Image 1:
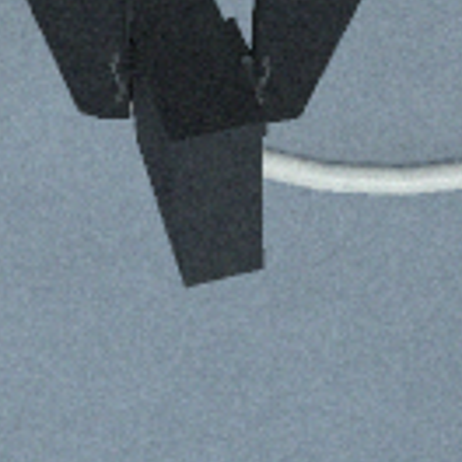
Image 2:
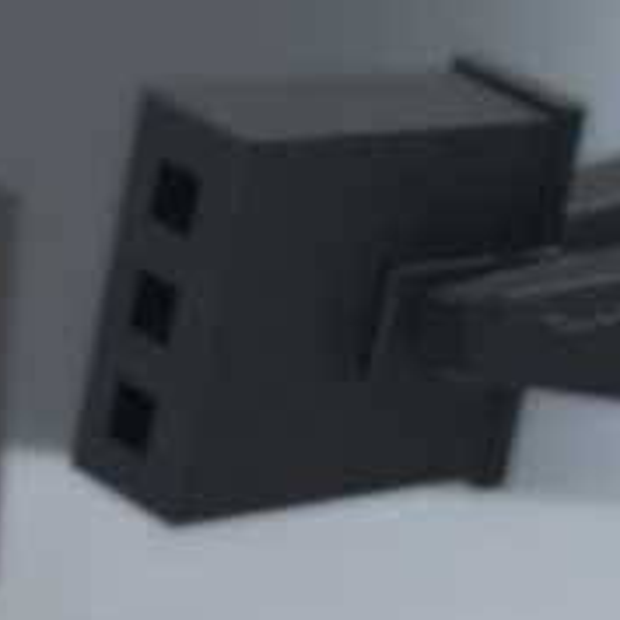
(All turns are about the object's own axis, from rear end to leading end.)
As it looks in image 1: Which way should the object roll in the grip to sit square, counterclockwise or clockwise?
Clockwise

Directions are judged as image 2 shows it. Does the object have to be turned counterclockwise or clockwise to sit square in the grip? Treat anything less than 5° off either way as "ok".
Counterclockwise

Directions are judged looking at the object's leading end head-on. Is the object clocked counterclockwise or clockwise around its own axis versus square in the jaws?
Clockwise
